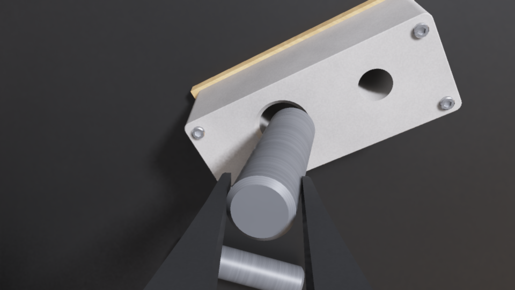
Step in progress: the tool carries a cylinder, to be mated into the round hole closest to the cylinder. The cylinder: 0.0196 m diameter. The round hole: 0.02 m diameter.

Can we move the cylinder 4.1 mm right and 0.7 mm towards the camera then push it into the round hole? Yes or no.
No. That move goes the wrong way. Swing the cylinder's back end 8° right and 10° away from the camera, pivoting on its tip. Shift the cylinder 4.1 mm left and 0.7 mm towards the camera. Then guide it straight in.
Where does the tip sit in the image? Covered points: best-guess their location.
(292, 129)
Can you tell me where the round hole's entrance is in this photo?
(282, 126)
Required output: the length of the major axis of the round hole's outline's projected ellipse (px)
47
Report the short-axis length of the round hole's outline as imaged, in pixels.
42
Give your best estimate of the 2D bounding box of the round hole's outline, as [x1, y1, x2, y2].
[259, 104, 305, 146]
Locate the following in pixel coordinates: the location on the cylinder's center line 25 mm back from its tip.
(284, 148)
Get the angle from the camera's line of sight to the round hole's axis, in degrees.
27
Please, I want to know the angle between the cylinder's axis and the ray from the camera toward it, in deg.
18
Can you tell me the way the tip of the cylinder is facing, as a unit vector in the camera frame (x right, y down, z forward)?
[0.20, -0.32, 0.93]
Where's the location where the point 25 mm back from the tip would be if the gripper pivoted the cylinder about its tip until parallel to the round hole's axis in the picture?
(293, 159)
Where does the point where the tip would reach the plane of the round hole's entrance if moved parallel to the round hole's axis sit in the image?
(292, 127)
